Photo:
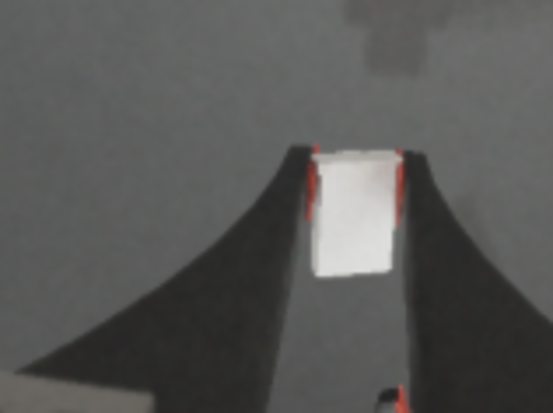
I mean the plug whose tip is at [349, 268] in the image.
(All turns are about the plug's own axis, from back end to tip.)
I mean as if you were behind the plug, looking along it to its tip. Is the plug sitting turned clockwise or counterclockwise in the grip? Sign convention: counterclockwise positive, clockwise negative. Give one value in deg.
19
